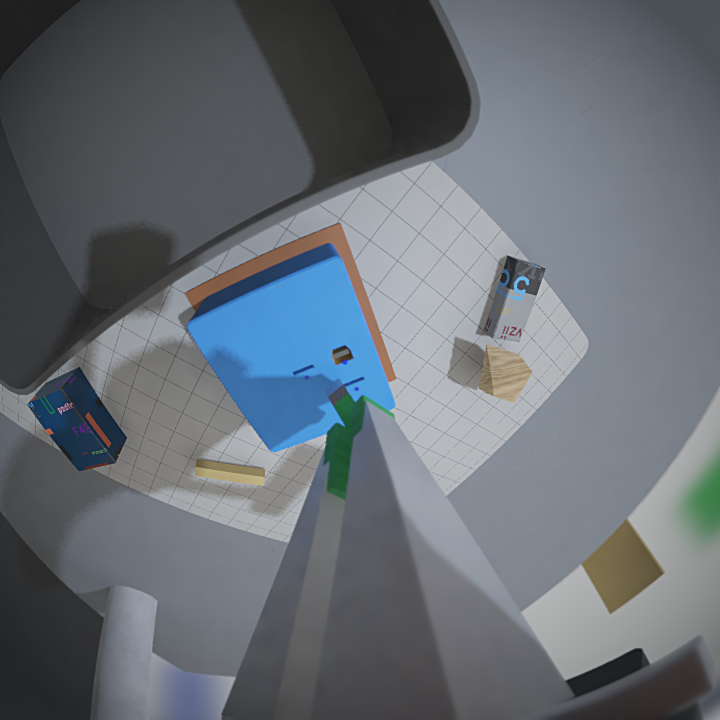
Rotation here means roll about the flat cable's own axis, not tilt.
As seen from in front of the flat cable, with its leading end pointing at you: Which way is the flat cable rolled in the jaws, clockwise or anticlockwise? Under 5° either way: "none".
Anticlockwise

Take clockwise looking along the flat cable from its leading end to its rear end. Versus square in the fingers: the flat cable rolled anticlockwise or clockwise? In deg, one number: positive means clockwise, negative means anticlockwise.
-20

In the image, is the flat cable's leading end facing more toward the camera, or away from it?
Away

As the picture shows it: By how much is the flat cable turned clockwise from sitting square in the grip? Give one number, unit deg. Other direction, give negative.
20
